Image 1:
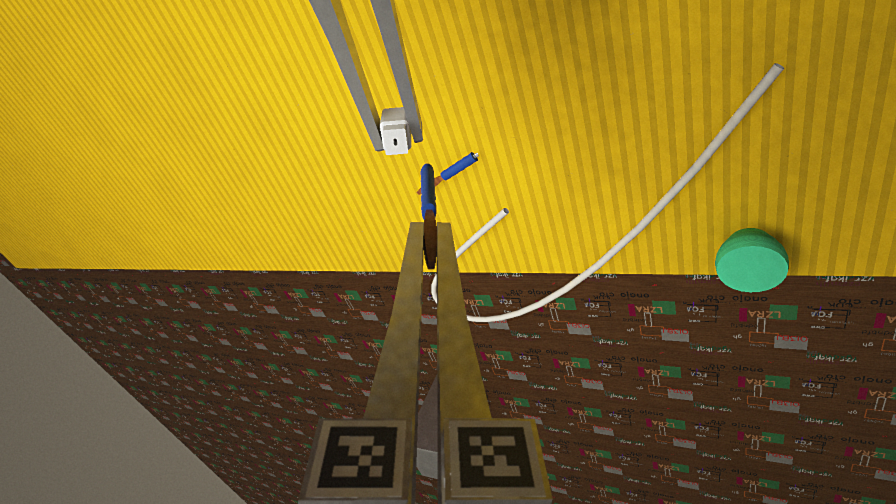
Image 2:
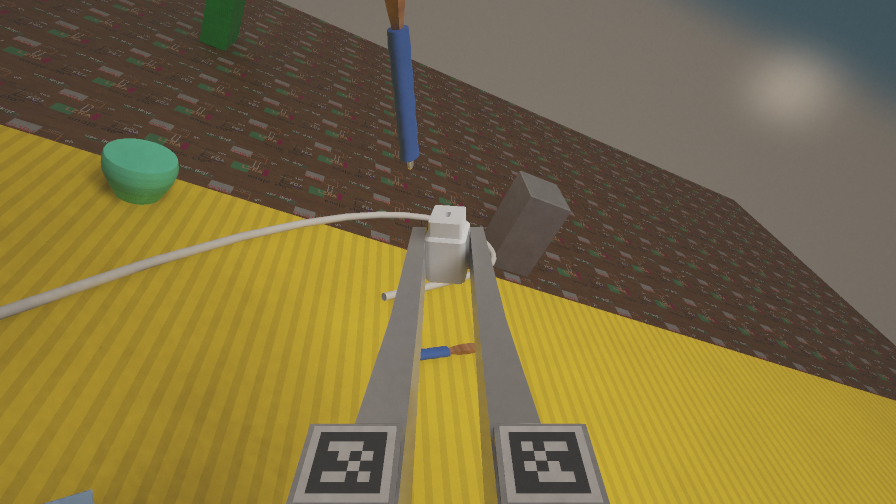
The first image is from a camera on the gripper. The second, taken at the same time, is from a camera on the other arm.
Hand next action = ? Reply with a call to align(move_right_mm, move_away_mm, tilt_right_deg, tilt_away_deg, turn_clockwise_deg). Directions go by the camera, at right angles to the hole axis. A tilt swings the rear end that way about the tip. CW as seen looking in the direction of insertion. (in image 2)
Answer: align(12.3, -12.3, 2, 6, -7)

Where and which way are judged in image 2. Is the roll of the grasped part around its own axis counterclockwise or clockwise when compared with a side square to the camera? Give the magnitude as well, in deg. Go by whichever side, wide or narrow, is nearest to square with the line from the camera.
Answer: Hard to tell from this view: somewhere between 37.0° clockwise and 9.0° counterclockwise. A closer look or another angle would help.

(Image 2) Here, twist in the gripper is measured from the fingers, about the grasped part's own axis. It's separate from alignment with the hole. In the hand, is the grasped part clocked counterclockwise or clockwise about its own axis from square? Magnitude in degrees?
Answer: Can't tell exactly from this view: somewhere between 12.0° clockwise and 23.0° counterclockwise. A closer look or another angle would help.
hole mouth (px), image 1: (395, 142)
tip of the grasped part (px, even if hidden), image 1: (427, 169)
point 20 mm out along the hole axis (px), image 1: (393, 161)
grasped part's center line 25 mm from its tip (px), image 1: (428, 191)
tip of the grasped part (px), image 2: (410, 167)
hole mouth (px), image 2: (447, 214)
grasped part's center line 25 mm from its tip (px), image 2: (404, 97)
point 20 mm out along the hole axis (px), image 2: (447, 159)
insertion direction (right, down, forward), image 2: [0.01, 0.85, 0.53]
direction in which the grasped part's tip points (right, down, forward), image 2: [0.04, 0.79, 0.61]
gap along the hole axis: 12.3 mm
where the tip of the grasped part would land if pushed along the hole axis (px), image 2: (412, 199)
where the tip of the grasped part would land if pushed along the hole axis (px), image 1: (426, 157)

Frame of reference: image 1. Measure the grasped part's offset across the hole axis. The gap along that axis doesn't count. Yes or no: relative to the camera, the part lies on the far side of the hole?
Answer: Yes

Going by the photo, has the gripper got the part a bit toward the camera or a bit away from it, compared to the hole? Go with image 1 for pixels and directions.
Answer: A bit away from the camera, 7.5 mm.
